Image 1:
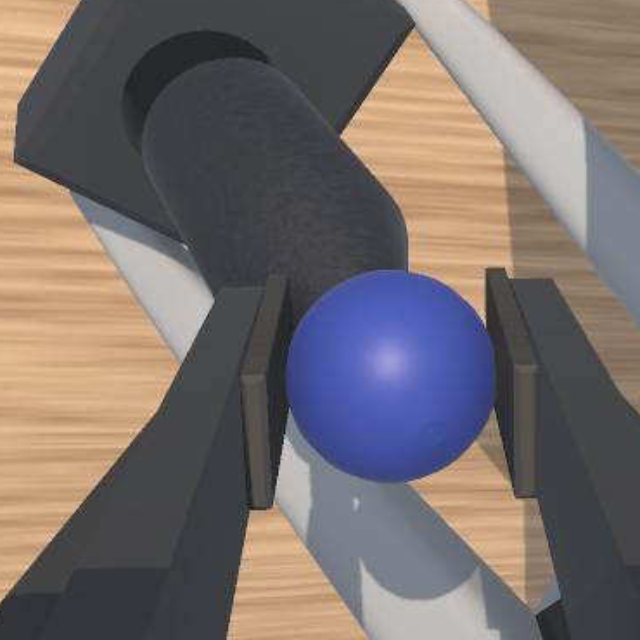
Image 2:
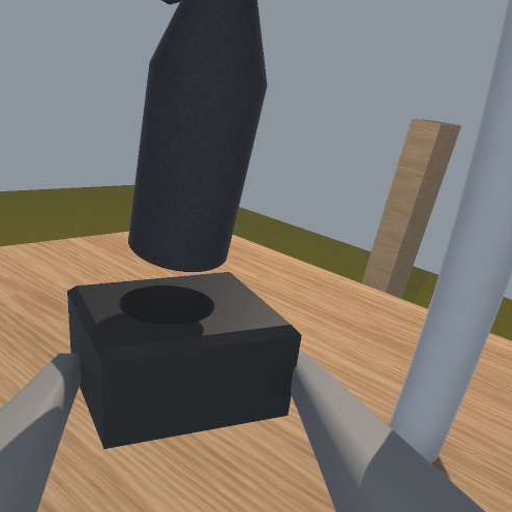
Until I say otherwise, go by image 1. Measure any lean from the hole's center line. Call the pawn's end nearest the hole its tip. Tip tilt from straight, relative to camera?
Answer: 2° toward the camera.
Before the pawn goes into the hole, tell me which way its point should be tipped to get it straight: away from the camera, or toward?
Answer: Away
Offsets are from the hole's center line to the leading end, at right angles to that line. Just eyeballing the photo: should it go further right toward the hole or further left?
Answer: It should go further left.
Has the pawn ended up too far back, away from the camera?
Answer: No
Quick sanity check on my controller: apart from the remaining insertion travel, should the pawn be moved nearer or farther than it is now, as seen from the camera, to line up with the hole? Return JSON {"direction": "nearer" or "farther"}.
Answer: {"direction": "farther"}
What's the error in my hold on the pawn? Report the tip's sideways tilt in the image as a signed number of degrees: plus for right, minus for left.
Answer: -9°
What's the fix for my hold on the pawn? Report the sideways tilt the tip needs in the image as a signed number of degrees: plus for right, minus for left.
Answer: 9°
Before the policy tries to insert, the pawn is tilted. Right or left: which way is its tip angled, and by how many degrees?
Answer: Left, 9 degrees
